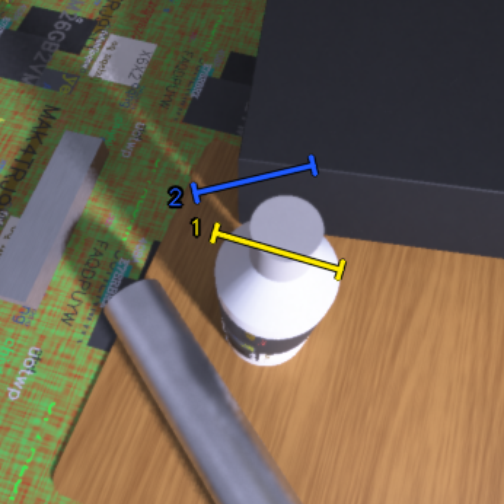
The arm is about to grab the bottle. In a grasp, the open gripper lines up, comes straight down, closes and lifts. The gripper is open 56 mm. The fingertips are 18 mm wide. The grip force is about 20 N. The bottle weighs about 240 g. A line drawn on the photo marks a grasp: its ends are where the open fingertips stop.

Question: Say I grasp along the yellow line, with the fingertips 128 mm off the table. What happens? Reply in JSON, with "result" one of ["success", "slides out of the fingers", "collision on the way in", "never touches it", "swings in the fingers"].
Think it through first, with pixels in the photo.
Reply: Open fingertips: (215, 233) and (340, 269)
Way in: clear.
The fingers overlap it by 22 mm from their tips.
Width at the pads: 27 mm
Once gripped, the pads press on it head-on.
Weight: about 240 g
Center of mass: (271, 297), 1 mm horizontally from the middle of where it's gripped
The pads can hold that.
Answer: {"result": "success"}
